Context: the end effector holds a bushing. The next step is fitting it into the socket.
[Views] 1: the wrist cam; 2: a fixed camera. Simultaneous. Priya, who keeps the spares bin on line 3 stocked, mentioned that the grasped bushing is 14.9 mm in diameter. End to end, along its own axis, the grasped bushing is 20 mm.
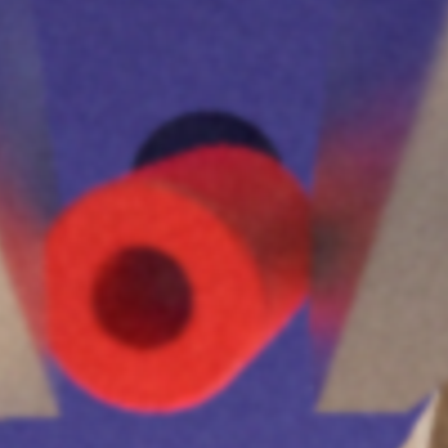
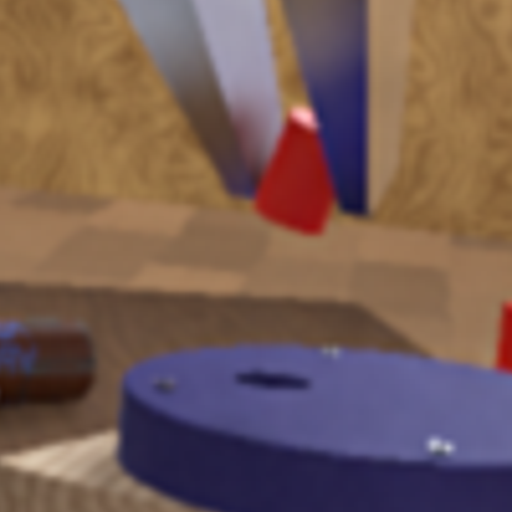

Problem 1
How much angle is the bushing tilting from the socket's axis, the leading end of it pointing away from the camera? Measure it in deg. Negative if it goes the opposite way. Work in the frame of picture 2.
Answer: 6
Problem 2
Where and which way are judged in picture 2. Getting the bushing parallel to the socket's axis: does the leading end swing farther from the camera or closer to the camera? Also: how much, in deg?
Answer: closer, 6°
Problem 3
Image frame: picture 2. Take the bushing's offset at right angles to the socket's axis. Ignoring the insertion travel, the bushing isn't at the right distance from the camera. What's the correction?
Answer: Bring it closer to the camera.
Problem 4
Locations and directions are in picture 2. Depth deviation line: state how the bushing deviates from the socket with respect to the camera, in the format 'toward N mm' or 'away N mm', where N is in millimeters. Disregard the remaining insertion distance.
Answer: away 0.7 mm
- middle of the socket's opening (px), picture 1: x=207, y=187
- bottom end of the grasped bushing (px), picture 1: x=225, y=243
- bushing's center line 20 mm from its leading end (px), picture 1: x=142, y=297
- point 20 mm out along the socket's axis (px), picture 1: x=214, y=213
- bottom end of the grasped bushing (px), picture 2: x=287, y=220
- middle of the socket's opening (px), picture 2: x=273, y=380
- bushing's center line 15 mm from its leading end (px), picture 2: x=315, y=149
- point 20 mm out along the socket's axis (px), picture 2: x=282, y=281
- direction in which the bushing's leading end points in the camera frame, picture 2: [-0.37, 0.87, 0.33]
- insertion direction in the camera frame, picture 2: [-0.10, 0.96, 0.25]
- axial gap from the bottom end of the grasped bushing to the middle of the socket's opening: 32.0 mm
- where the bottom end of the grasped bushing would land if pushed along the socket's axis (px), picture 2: x=272, y=380
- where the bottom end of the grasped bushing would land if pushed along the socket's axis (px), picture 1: x=212, y=193
